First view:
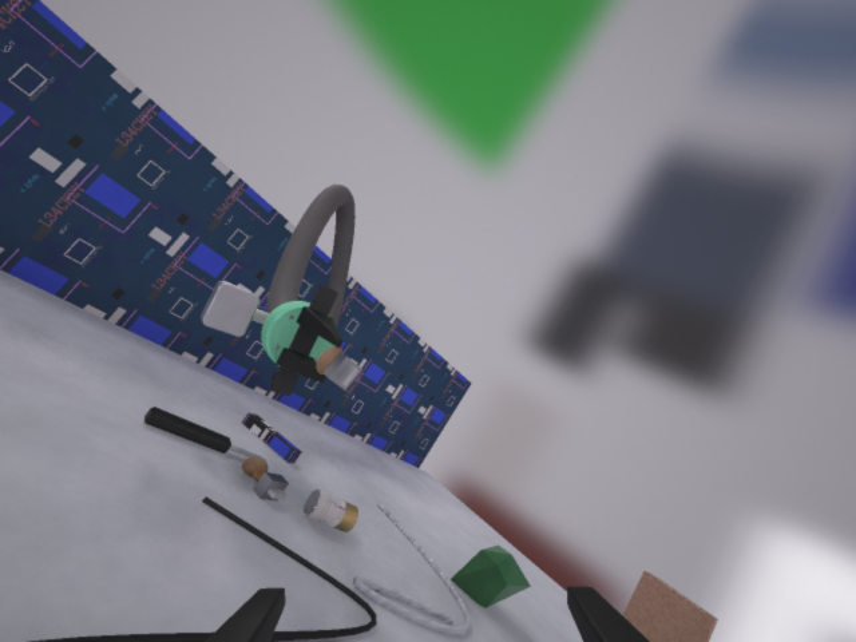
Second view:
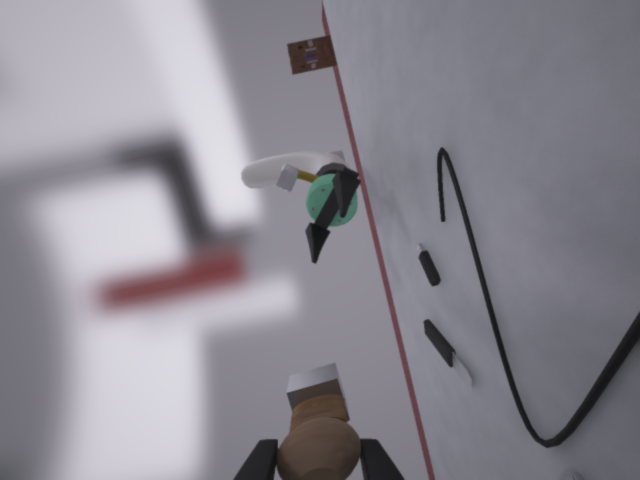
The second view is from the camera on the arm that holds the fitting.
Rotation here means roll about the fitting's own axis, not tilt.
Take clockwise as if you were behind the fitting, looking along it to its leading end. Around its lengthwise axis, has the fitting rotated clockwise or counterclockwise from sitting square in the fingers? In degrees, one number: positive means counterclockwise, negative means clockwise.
16.0

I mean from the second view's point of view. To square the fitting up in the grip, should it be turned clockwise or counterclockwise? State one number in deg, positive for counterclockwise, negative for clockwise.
-16.0
